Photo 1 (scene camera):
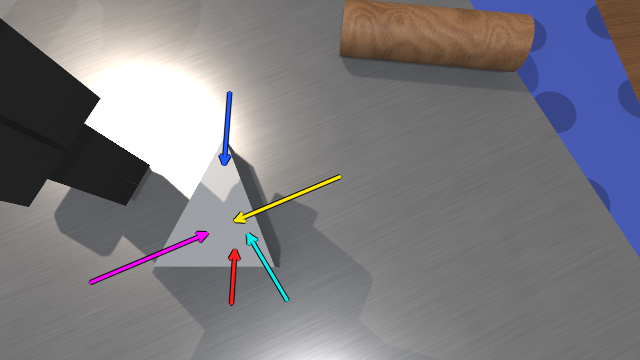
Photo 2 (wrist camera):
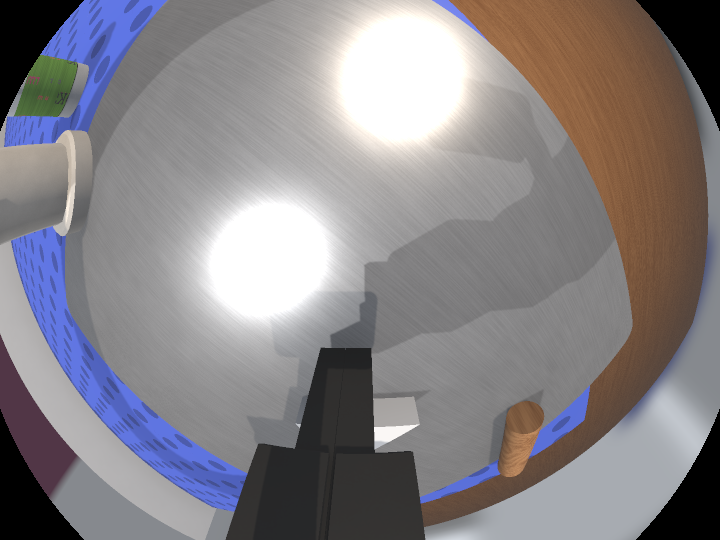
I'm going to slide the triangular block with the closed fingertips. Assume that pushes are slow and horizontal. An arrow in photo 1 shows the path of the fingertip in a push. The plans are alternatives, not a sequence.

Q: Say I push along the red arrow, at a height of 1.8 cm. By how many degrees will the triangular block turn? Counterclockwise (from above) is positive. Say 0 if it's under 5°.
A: 18

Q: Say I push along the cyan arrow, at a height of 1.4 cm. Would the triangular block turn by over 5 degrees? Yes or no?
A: Yes
